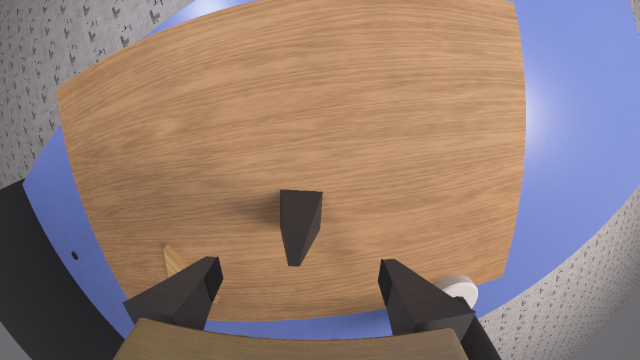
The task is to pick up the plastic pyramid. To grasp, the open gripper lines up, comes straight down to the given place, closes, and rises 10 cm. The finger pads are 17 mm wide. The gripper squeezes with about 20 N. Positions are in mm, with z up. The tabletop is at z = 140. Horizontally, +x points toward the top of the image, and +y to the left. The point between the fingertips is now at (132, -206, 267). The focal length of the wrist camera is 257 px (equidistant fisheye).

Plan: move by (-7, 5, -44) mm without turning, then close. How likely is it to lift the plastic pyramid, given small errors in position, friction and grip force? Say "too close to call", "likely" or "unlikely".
likely

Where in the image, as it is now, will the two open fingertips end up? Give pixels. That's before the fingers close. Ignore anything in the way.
(234, 239) and (359, 241)

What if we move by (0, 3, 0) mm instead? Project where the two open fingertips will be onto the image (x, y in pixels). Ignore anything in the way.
(217, 267) and (375, 270)

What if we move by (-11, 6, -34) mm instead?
(230, 252) and (360, 254)

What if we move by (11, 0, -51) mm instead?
(239, 216) and (366, 216)

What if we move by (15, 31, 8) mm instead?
(167, 251) and (329, 260)
